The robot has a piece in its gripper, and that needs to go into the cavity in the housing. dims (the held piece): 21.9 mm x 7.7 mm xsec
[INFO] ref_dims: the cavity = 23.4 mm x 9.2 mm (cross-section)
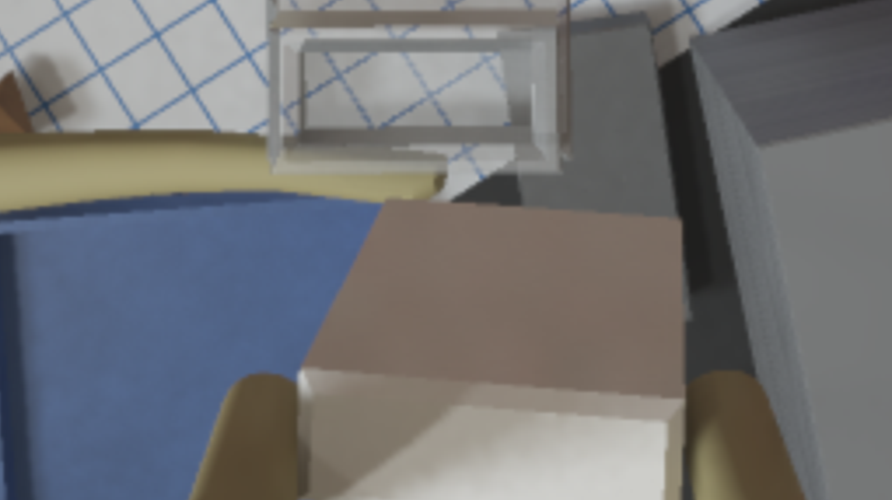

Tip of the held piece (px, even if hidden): [531, 254]
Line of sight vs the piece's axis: 18 degrees
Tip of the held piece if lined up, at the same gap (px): [391, 251]
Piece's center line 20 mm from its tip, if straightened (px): [538, 352]
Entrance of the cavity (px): [415, 101]
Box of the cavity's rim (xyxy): [296, 54, 533, 148]
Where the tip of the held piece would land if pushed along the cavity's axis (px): [520, 103]
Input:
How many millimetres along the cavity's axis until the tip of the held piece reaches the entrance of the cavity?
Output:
Unclear from nearly end-on: about 44 to 65 mm. A look from the side would settle it.
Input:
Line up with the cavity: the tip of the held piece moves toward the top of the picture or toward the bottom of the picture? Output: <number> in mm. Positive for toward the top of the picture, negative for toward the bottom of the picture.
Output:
0.2
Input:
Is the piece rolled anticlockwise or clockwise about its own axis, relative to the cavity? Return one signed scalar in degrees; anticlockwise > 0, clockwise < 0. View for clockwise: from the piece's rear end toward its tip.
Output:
-3
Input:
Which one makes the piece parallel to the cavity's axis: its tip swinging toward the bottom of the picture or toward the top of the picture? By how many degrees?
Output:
0 degrees
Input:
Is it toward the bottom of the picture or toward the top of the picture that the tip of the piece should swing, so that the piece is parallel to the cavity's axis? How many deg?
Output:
0 degrees
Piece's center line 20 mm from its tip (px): [510, 351]
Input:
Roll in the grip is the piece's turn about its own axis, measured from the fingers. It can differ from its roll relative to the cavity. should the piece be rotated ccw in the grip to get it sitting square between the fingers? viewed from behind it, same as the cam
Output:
yes
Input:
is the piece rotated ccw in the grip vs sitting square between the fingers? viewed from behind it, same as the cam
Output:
no
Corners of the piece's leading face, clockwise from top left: [401, 207], [667, 226], [663, 303], [398, 282]
